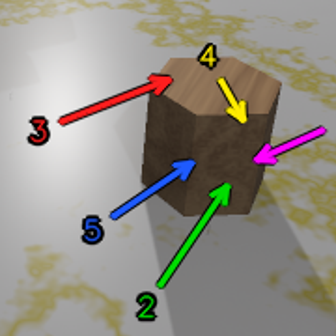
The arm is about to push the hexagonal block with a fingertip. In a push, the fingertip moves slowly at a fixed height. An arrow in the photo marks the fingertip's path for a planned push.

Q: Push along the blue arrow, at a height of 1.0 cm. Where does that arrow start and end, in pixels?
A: From (113, 216) to (191, 163)

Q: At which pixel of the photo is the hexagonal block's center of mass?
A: (208, 134)

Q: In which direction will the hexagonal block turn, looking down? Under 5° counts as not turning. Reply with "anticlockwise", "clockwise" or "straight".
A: straight
